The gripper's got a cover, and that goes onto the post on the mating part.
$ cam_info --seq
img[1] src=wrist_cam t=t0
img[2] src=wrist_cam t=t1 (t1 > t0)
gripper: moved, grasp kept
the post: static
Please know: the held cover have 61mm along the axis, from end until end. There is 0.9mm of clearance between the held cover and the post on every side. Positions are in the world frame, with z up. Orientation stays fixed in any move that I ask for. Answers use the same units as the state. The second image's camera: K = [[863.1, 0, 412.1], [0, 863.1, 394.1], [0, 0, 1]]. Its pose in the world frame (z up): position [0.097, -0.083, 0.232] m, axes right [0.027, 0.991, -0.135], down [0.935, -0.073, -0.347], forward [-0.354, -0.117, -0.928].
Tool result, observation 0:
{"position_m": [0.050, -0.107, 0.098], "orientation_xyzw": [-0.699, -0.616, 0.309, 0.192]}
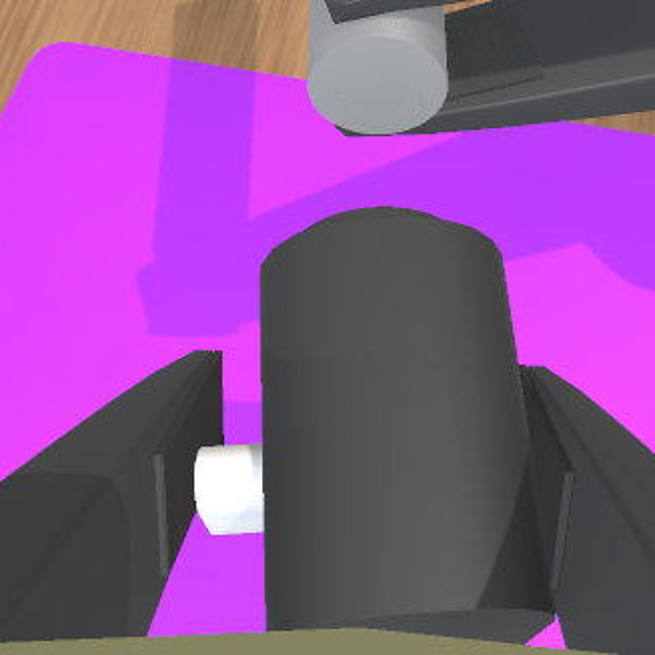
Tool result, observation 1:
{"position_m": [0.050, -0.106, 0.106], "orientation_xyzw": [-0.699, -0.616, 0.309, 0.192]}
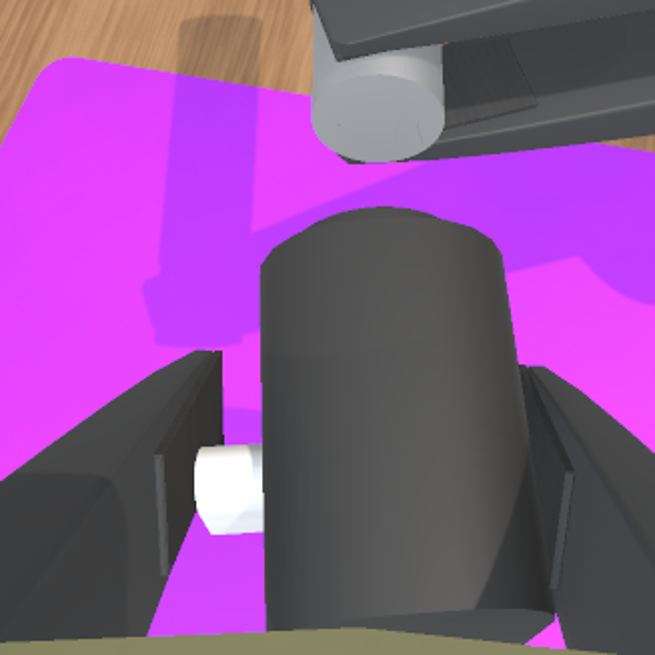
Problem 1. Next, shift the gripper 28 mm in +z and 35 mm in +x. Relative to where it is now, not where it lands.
[0.035, 0.000, 0.028]

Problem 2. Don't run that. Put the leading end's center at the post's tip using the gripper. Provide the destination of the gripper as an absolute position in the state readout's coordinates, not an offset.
[0.029, -0.104, 0.114]
